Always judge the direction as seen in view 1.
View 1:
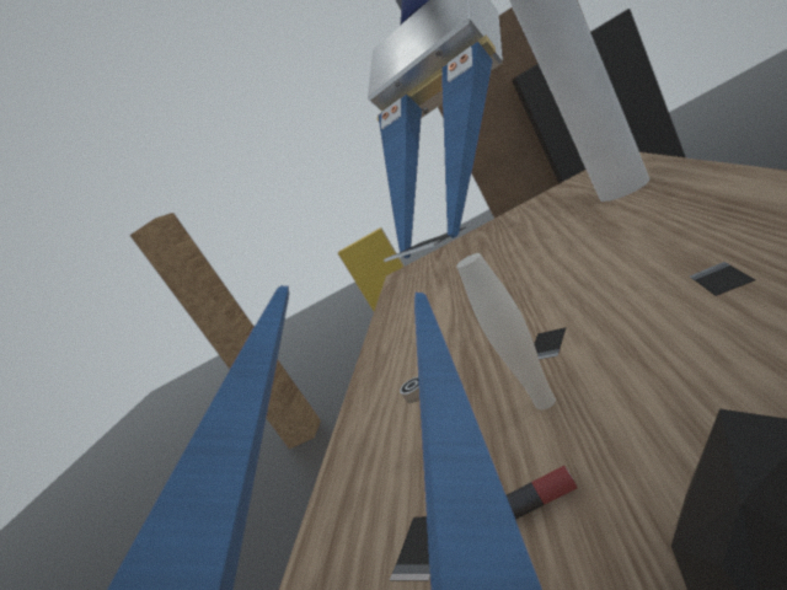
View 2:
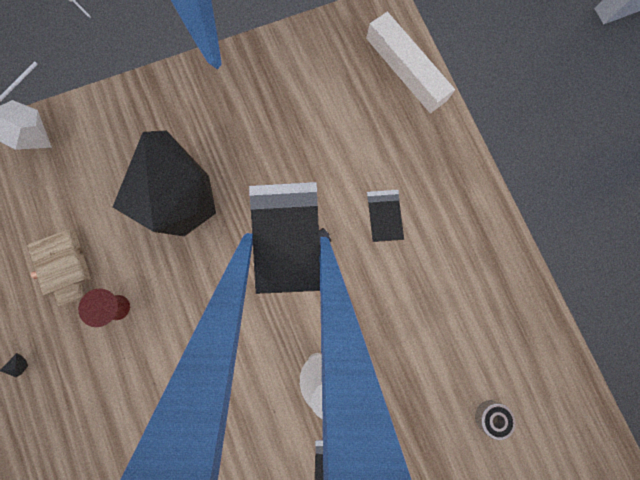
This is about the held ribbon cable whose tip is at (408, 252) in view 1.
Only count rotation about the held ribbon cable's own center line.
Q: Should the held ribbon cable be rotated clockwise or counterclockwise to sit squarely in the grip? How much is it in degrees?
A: counterclockwise, 6 degrees
